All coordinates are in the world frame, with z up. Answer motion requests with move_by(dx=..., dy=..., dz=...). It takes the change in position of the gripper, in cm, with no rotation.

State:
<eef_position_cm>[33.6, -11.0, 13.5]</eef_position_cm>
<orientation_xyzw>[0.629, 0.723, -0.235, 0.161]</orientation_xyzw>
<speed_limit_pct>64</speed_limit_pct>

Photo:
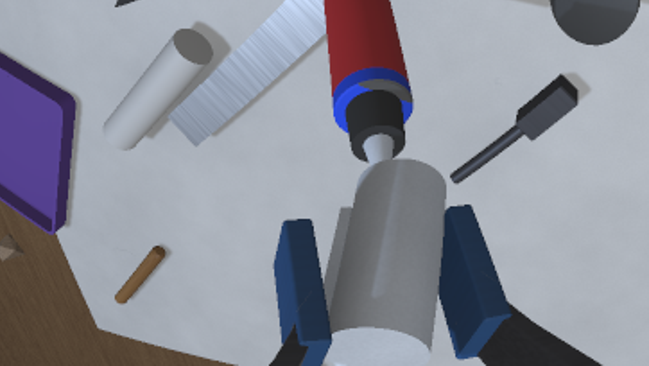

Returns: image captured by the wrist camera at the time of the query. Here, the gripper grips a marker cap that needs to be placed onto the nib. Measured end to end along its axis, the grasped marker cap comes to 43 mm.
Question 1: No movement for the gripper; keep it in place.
move_by(dx=0.0, dy=0.0, dz=0.0)
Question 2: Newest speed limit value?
64%
